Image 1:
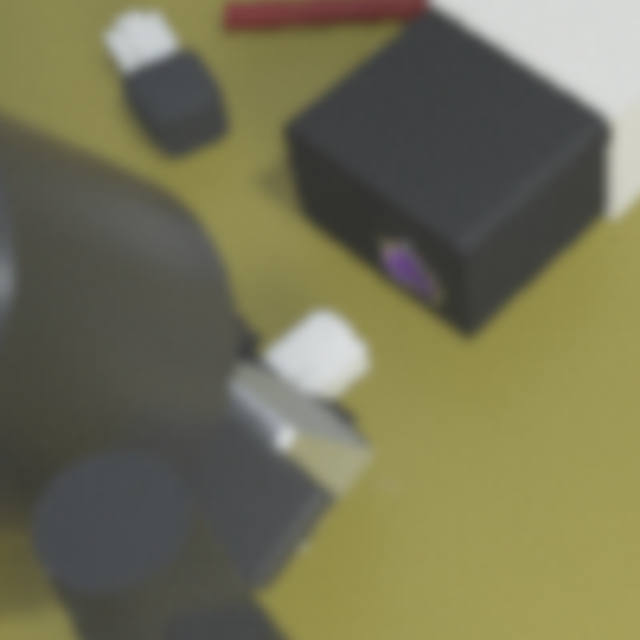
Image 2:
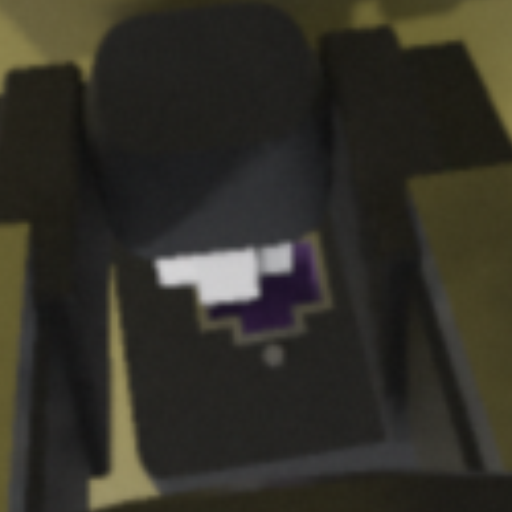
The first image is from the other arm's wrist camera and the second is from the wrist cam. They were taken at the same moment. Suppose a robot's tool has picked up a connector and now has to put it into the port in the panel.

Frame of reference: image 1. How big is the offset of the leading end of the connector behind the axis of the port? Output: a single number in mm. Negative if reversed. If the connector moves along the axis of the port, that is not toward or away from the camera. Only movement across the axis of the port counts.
-4.5

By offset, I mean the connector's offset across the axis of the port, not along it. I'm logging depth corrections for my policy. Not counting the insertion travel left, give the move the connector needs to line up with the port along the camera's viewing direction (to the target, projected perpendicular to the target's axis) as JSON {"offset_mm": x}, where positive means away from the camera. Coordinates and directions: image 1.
{"offset_mm": 4.5}
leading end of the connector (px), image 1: (344, 338)
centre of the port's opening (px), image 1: (410, 273)
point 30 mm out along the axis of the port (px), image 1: (297, 373)
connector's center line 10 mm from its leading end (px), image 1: (304, 372)
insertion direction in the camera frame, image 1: [0.65, -0.65, 0.40]
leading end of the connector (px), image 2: (223, 245)
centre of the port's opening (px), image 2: (260, 281)
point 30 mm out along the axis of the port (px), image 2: (243, 162)
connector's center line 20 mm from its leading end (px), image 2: (211, 150)
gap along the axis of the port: 20.3 mm
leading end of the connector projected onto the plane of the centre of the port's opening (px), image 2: (237, 315)
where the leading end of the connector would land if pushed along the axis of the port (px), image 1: (420, 270)

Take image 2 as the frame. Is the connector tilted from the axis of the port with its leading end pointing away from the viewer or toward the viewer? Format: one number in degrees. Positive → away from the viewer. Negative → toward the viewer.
0
